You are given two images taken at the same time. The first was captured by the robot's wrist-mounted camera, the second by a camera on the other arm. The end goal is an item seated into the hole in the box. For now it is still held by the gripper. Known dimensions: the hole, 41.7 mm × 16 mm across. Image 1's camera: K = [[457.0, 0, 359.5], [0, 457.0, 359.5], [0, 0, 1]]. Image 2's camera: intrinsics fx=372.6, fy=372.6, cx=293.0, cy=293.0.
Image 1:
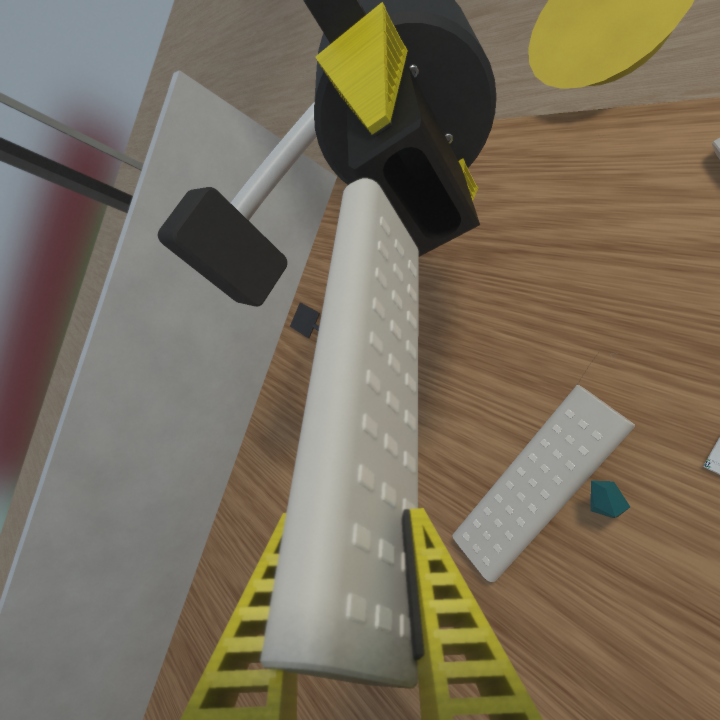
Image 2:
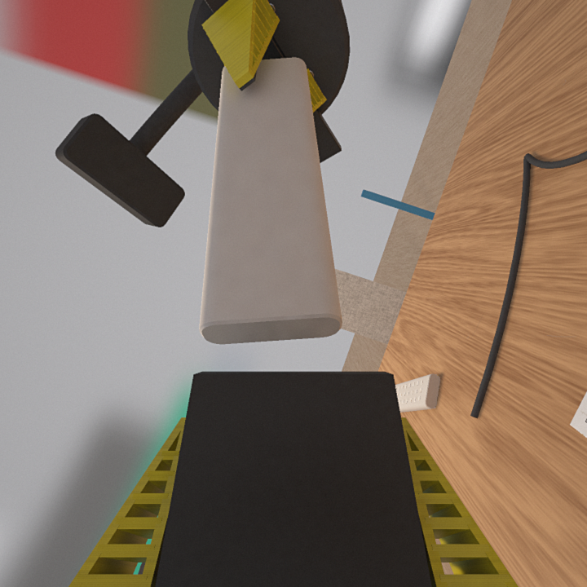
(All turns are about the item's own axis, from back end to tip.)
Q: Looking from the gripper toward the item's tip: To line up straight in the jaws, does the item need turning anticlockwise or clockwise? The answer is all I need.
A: Clockwise

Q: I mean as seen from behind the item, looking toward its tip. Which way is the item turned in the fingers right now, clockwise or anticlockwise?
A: Anticlockwise

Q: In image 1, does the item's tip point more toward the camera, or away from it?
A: Away

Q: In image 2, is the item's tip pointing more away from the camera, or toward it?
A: Toward
